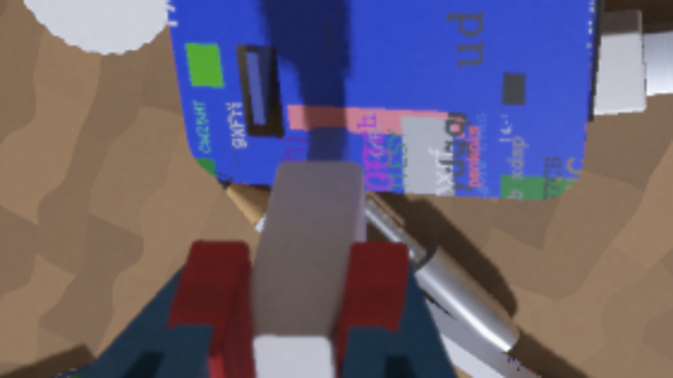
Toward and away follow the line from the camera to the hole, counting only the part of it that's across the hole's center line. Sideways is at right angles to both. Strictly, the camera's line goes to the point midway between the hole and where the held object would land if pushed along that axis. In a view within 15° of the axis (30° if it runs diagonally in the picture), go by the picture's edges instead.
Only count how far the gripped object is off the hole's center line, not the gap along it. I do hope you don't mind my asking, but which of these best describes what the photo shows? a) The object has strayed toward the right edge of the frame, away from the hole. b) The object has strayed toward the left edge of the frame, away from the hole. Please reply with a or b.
a
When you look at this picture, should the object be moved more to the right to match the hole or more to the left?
left
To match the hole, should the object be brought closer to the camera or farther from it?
Closer
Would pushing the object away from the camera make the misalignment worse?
Yes
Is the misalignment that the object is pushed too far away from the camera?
Yes
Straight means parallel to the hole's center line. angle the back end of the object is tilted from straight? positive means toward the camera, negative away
+4°
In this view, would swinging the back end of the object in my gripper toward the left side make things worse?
No
